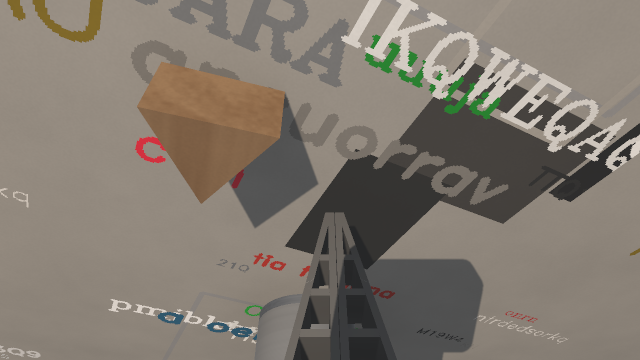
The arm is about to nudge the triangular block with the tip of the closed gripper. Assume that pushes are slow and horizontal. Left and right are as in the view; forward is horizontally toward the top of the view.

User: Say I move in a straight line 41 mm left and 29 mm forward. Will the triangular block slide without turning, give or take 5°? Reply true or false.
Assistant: false

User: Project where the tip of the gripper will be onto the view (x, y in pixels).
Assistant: (202, 163)

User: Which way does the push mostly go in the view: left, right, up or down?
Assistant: left
